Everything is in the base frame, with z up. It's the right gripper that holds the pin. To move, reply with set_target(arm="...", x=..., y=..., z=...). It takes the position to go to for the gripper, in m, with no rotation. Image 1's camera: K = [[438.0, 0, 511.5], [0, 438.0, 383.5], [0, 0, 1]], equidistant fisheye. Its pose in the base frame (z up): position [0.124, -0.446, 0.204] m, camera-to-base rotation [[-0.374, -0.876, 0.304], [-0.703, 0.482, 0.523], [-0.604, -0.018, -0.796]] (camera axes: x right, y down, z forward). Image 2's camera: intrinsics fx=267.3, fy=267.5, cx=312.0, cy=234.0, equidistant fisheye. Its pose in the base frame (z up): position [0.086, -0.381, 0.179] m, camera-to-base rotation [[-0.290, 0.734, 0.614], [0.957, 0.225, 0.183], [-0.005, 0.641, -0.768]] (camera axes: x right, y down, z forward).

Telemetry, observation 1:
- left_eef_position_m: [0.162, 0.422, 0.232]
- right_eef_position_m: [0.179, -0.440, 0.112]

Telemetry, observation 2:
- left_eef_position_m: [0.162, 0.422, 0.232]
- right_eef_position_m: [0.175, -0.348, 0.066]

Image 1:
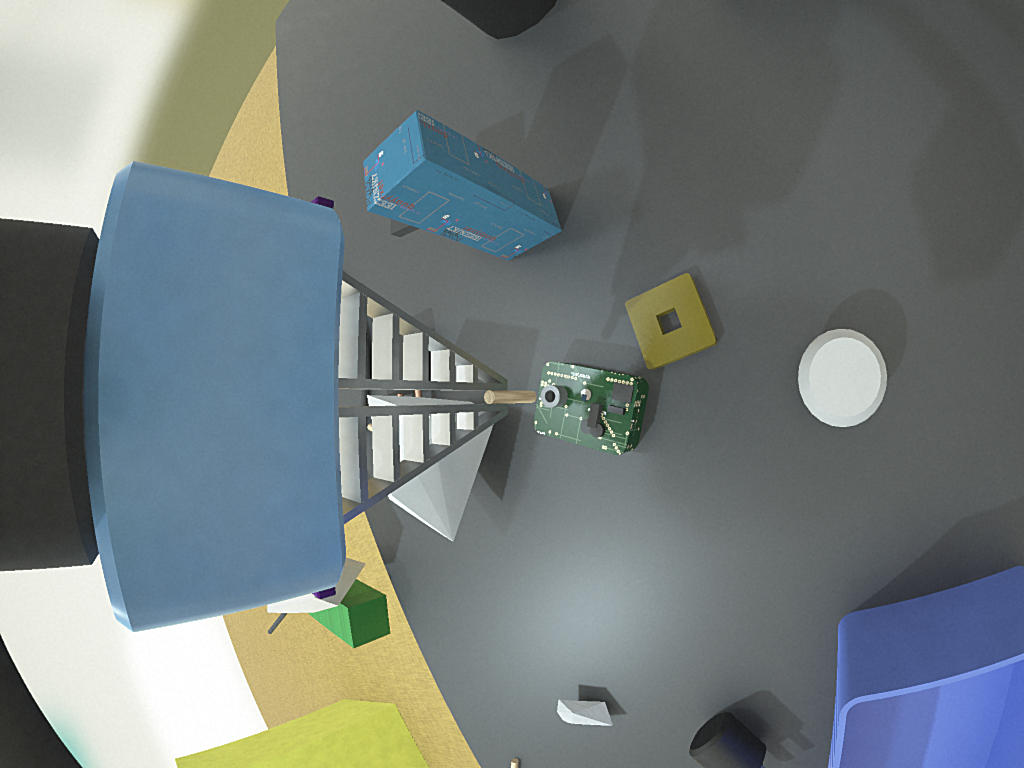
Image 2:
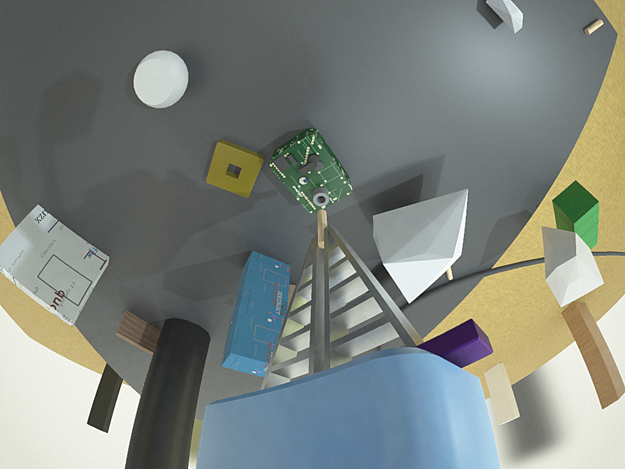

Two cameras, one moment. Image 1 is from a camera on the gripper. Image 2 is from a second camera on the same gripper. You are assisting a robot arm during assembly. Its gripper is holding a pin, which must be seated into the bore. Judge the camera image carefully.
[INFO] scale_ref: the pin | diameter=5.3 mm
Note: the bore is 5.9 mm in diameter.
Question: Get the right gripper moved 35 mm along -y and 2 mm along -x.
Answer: set_target(arm="right", x=0.173, y=-0.383, z=0.066)
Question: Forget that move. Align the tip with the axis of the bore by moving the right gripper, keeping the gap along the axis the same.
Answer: set_target(arm="right", x=0.175, y=-0.348, z=0.066)
